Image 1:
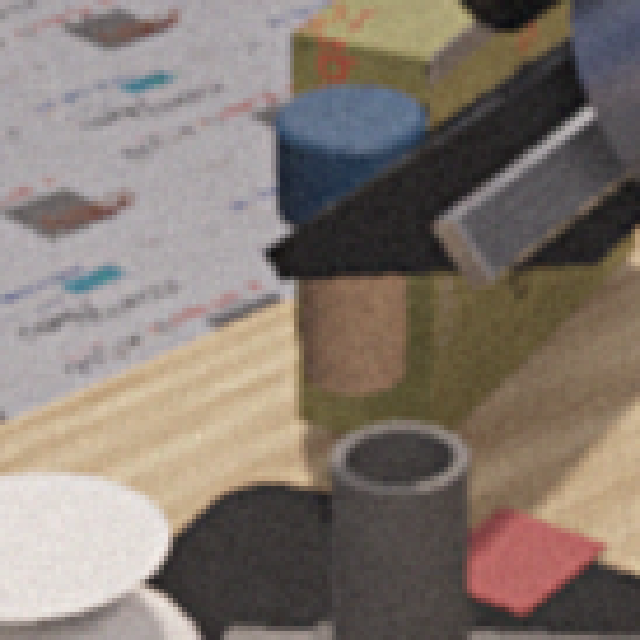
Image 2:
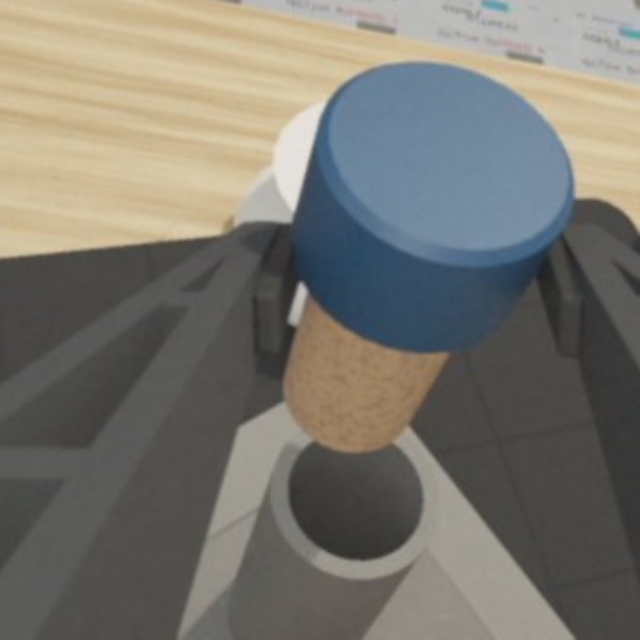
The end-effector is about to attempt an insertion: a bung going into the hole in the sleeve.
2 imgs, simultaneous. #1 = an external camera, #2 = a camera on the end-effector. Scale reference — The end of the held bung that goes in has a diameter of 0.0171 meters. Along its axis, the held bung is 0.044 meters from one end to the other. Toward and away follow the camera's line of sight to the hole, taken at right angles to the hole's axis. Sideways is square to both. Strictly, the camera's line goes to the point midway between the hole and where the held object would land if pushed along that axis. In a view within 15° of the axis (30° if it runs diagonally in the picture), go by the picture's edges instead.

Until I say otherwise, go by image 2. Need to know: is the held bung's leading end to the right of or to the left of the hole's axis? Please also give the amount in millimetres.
6.0 mm left
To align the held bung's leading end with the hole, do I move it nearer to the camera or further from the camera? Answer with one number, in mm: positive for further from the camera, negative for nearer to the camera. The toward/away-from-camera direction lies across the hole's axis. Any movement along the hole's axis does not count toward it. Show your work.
Image 2: leading end at (349, 390), hole at (356, 492)
Image 1: leading end at (354, 369), hole at (399, 457)
Let g be the gap along the axis, d the offset away from image 2's camera, and s the offset to the right in image 2
s ≈ -6.0 mm
In image 2 it looks 10.1 mm out along the axis: 0.44 g + 0.9 d + 0.04 s = 10.1
In image 1 it looks 13.9 mm out along the axis: 0.87 g + 0.46 d + 0.19 s = 13.9
Solving: g = 15.1 mm, d = 4.1 mm
=> -4.1
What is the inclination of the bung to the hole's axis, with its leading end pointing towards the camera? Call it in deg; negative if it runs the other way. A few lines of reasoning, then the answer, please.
If it were straight, the bung would be seen about 31° from end-on
It's seen about 31° from end-on
Its top leans 31 - 31 = 0°
=> 0
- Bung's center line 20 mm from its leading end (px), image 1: (352, 256)
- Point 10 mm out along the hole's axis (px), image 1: (399, 402)
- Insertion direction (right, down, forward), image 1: [-0.02, 0.95, 0.31]
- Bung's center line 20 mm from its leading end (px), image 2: (387, 299)
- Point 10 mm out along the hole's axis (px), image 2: (373, 458)
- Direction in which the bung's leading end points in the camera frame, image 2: [-0.24, 0.61, 0.75]
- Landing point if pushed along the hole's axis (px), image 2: (326, 446)
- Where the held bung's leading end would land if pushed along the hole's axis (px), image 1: (355, 454)
